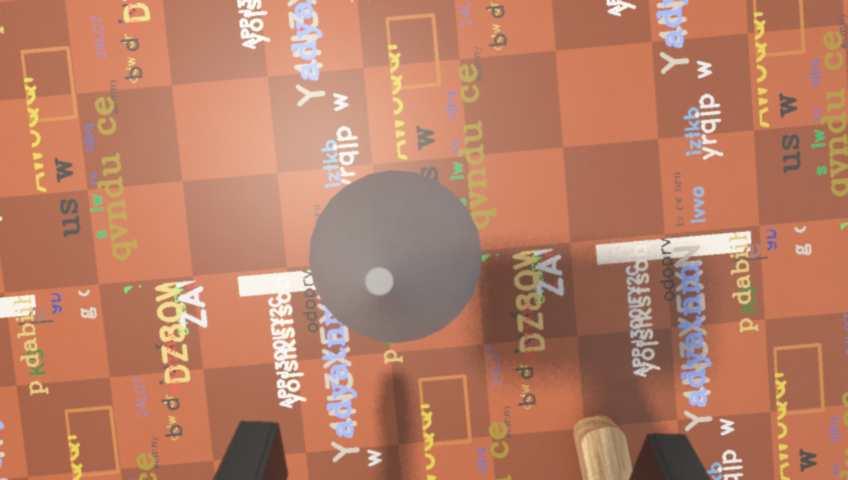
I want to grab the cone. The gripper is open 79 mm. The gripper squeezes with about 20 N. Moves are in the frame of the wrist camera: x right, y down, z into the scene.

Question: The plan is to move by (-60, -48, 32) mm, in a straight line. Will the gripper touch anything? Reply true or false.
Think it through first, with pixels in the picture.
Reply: Path of the gripper's tip: (460, 453) to (244, 240)
Height above the table: 103 mm to 68 mm
After 73 mm, a finger hits the cone at (408, 282).
Answer: true
